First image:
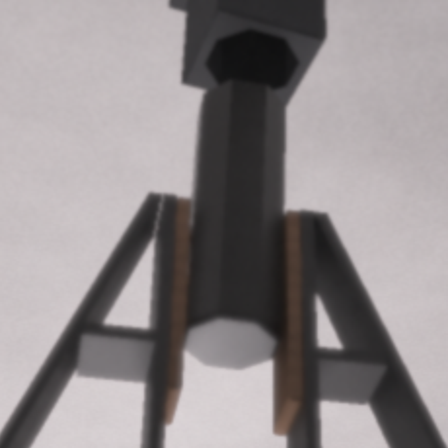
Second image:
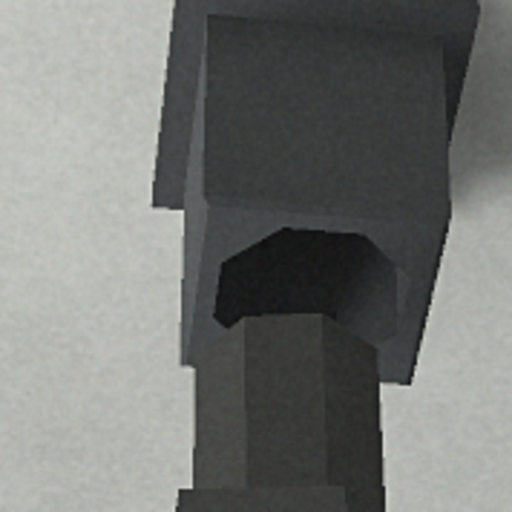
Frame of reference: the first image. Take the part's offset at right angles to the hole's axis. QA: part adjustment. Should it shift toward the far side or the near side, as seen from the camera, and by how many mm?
Near side, 1.2 mm

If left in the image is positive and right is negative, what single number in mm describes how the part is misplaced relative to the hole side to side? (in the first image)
+1.1 mm

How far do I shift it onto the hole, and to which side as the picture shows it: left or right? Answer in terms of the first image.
1.1 mm to the right

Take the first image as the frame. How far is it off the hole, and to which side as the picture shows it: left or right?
1.1 mm to the left
